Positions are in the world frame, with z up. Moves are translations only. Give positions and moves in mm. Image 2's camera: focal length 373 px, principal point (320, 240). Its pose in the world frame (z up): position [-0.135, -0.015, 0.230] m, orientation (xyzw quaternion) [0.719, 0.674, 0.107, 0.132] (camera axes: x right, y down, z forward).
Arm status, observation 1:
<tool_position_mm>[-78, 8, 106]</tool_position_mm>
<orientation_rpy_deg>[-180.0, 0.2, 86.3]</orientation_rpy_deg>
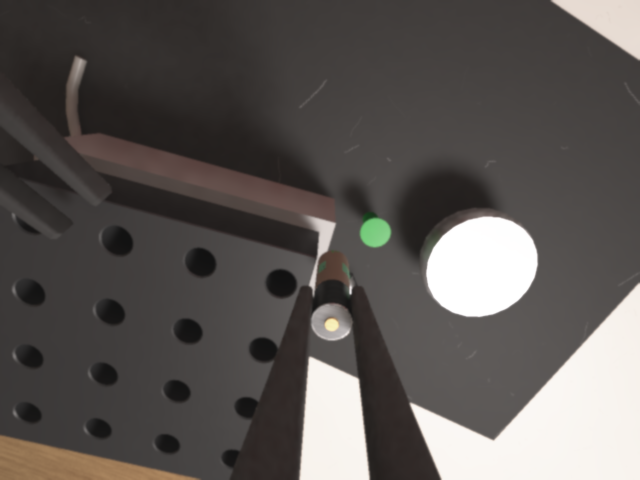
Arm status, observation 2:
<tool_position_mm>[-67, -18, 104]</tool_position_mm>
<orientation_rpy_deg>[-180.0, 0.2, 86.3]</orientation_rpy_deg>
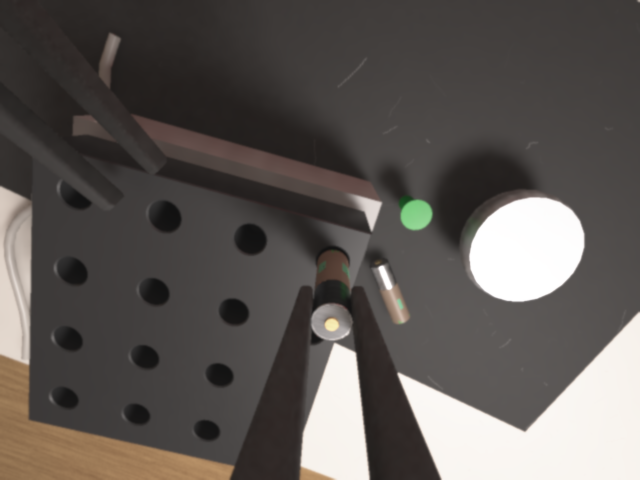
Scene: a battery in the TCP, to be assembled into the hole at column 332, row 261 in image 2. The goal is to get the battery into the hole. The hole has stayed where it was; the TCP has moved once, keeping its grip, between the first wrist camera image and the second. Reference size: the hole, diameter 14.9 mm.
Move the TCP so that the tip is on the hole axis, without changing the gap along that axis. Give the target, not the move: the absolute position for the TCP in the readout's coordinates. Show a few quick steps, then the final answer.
Now at [-67, -18, 104]
Move by [-1, 0, 0]
x: -67 - 1 = -68
y: -18 + 0 = -18
z: 104 + 0 = 104
Answer: [-68, -18, 104]

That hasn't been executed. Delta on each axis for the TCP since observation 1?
[11, -26, -2]

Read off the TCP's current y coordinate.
-18 mm

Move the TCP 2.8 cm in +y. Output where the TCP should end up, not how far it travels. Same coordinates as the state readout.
[-67, 10, 104]
